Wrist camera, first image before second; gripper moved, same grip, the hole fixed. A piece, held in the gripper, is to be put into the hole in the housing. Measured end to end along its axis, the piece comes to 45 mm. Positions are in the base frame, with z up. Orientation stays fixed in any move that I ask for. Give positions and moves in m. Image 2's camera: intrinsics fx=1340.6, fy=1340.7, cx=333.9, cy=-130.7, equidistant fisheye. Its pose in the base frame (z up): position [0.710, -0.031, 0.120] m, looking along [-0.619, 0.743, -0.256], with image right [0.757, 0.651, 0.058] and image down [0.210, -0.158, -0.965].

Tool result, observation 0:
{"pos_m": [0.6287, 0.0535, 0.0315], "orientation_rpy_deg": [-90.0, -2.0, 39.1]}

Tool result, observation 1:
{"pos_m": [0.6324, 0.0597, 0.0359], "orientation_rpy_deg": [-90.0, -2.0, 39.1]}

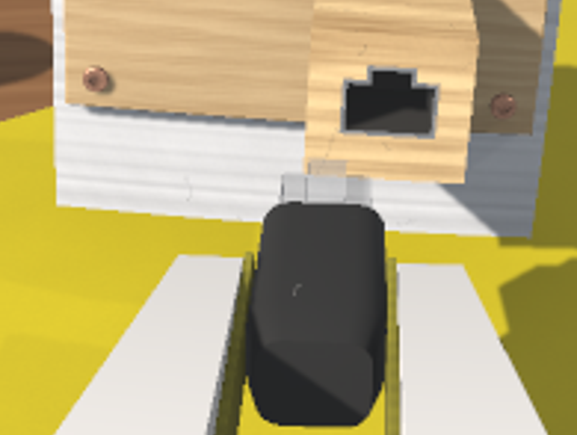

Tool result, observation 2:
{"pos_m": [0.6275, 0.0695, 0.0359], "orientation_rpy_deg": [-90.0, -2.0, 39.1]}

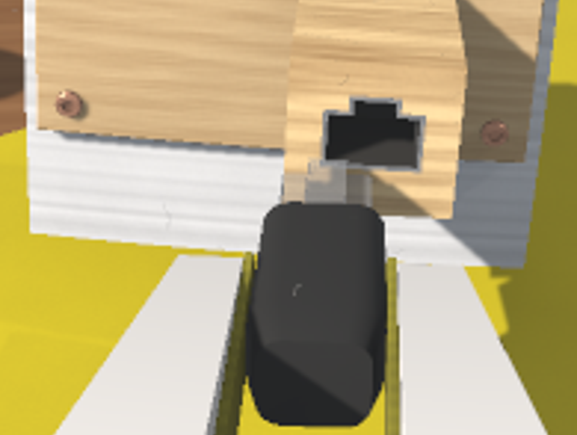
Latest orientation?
[-90.0, -2.0, 39.1]
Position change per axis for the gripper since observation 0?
[-0.0012, 0.0160, 0.0044]
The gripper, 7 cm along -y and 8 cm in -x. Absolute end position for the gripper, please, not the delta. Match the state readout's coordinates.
[0.5475, -0.0005, 0.0359]
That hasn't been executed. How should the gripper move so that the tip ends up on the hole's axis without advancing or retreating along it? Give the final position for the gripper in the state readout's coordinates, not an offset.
[0.6318, 0.0730, 0.0431]
